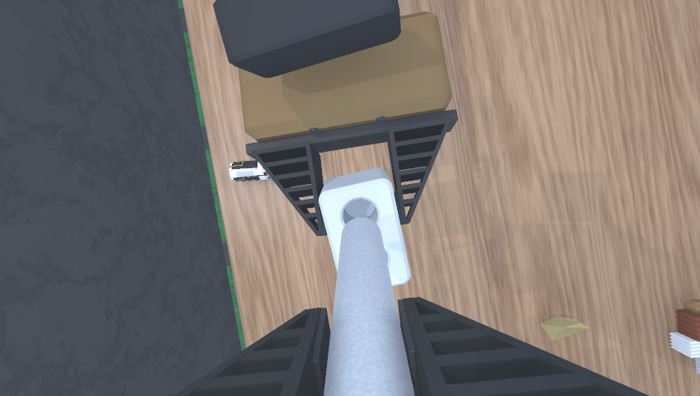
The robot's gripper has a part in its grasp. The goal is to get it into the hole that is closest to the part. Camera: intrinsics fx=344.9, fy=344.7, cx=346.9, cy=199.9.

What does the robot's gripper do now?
It's lined up and straight, so push it straight in.

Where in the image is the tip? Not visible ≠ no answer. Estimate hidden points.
x=361, y=236

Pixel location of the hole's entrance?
x=360, y=216

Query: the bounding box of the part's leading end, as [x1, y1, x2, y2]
[341, 217, 381, 254]

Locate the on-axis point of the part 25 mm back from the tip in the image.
x=362, y=262

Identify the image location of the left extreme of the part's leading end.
x=341, y=237

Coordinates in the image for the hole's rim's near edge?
x=359, y=199

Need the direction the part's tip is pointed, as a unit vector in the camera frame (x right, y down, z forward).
[0.02, -0.26, 0.97]

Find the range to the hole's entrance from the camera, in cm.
16.7 cm

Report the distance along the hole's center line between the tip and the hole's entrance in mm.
26.4 mm

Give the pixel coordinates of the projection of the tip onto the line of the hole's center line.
x=361, y=236

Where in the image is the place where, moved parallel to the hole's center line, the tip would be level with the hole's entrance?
x=360, y=216

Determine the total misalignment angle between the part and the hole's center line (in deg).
0.0
